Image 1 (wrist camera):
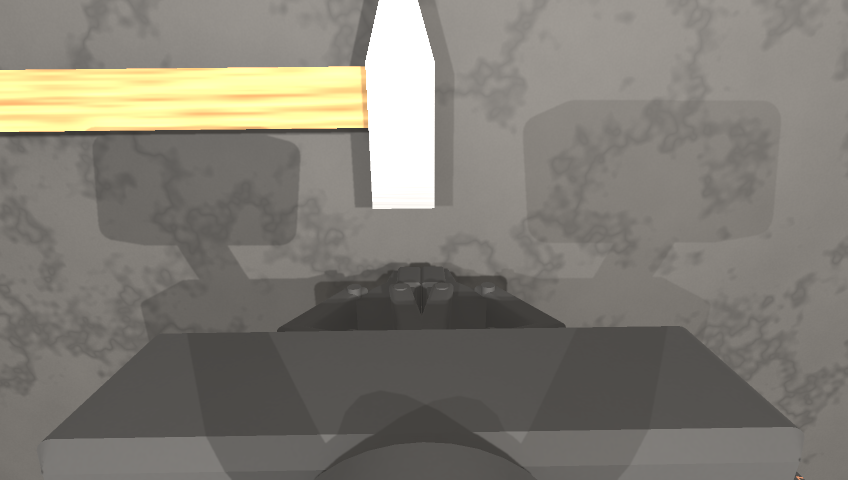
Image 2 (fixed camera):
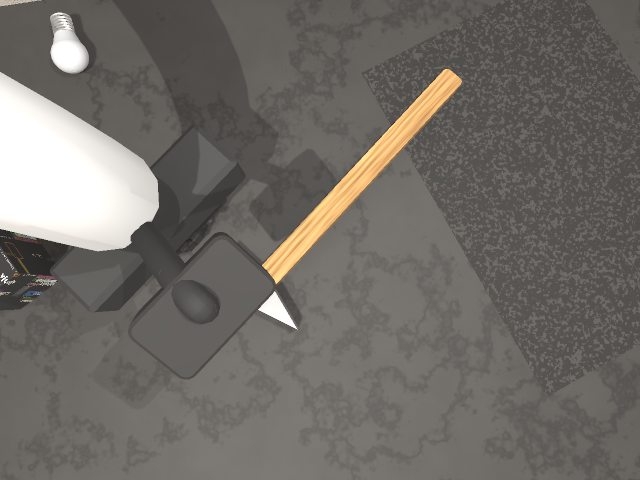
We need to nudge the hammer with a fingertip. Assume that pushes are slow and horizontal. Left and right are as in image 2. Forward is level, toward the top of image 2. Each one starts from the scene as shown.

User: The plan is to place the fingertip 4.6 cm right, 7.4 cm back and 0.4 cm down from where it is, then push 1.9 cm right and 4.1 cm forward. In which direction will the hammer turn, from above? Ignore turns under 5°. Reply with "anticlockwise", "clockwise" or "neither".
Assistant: neither

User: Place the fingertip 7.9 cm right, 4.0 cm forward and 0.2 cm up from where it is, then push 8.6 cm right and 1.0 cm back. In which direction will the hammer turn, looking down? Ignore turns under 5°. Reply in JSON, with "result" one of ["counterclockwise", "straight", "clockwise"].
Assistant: {"result": "clockwise"}

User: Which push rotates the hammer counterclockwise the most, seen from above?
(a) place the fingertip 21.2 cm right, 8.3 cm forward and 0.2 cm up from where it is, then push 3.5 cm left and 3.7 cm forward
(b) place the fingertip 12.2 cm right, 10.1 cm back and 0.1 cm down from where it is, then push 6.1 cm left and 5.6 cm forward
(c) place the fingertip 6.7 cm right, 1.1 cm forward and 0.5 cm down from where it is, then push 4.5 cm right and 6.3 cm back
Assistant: (a)

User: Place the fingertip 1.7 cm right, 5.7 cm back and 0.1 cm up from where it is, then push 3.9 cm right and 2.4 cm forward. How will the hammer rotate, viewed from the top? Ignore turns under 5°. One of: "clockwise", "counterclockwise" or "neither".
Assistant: neither

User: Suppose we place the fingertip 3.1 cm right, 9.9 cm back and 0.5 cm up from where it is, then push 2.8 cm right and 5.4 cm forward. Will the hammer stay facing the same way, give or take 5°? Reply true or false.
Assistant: true

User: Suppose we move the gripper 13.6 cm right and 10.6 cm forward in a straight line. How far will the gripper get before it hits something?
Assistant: All the way

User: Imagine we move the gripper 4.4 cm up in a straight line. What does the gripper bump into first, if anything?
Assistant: Nothing
